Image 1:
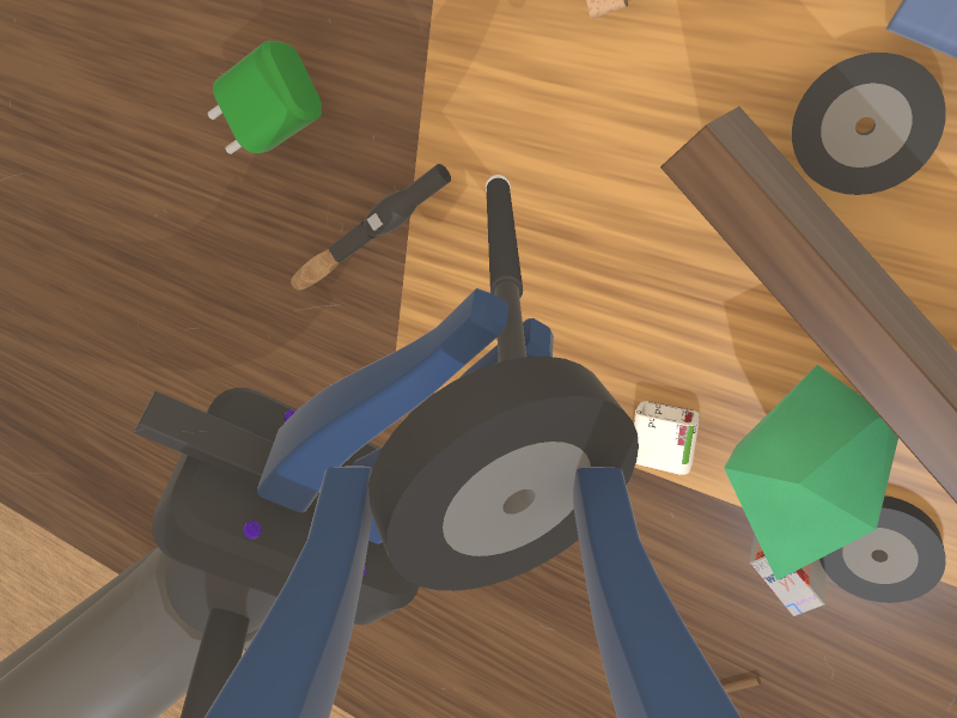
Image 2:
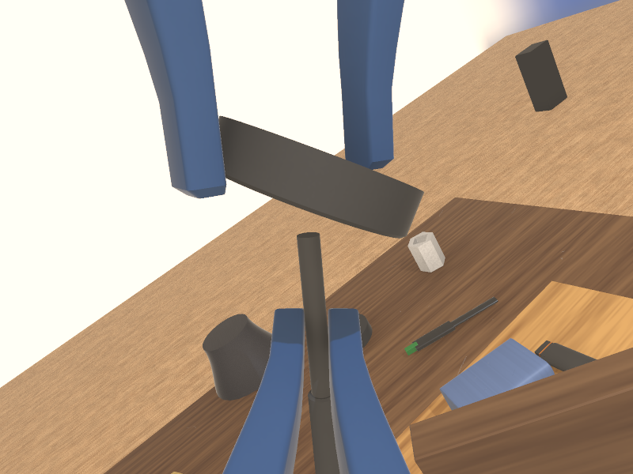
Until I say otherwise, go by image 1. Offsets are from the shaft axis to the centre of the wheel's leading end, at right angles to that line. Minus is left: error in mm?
-5 mm

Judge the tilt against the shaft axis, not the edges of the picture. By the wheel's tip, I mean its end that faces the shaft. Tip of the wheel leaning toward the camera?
Yes

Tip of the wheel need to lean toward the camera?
No

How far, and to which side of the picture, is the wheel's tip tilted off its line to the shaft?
22.6° to the left

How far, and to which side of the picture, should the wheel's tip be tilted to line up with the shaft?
22.6° to the right

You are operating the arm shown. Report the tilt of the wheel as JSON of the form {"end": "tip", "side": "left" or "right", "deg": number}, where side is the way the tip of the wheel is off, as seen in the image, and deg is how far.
{"end": "tip", "side": "left", "deg": 22.6}

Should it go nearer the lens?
Yes

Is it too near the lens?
No

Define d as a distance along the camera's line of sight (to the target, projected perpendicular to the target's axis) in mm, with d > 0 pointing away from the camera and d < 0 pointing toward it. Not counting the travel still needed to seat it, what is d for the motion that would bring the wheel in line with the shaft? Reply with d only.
-7
